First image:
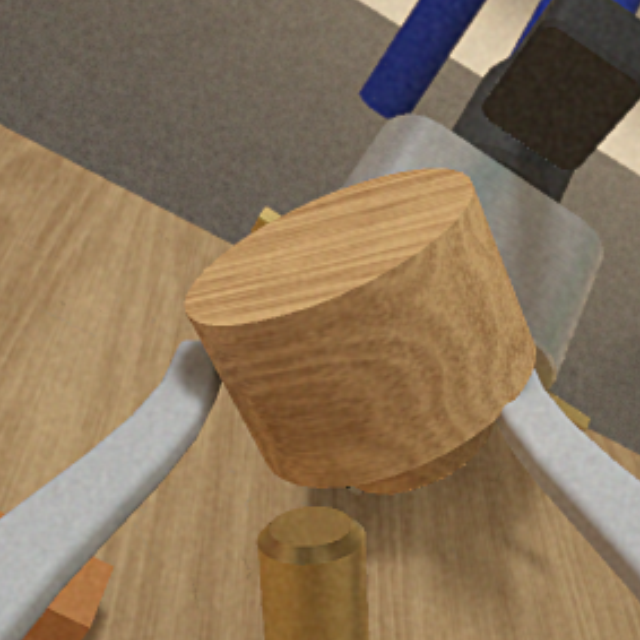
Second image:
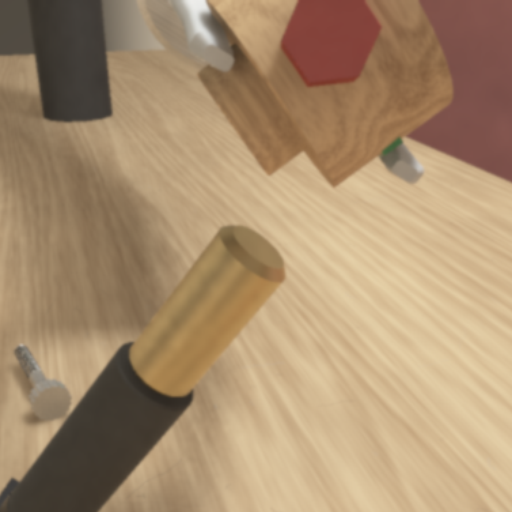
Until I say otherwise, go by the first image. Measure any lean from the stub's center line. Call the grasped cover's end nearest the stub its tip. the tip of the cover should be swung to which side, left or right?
left
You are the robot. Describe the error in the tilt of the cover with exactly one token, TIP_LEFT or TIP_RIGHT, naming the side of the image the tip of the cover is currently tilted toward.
TIP_RIGHT
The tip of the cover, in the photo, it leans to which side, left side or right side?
right
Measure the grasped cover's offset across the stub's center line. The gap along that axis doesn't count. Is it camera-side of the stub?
Yes.
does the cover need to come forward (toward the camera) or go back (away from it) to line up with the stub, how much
back, 6.9 mm
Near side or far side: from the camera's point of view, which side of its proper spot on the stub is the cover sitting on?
Near side
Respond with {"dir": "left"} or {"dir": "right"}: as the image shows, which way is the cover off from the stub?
{"dir": "right"}
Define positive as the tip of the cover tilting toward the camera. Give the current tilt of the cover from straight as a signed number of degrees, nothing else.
-7
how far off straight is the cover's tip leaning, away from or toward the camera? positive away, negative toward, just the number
+7°
